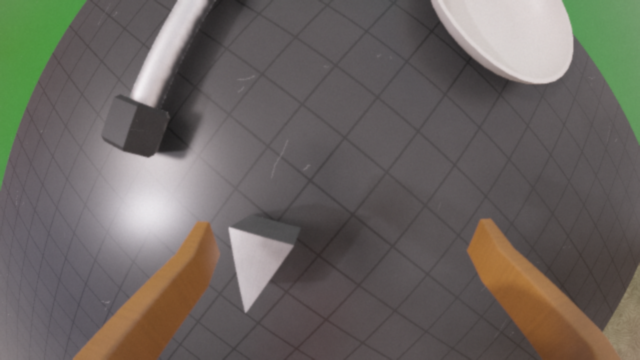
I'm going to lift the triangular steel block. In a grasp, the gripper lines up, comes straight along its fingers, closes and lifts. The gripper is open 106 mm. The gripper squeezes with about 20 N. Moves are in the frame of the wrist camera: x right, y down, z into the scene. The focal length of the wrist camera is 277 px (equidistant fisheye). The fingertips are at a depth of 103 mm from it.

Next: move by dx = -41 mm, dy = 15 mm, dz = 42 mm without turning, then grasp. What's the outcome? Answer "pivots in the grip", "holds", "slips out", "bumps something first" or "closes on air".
holds

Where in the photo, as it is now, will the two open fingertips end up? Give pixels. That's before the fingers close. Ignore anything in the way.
(179, 244) and (363, 250)
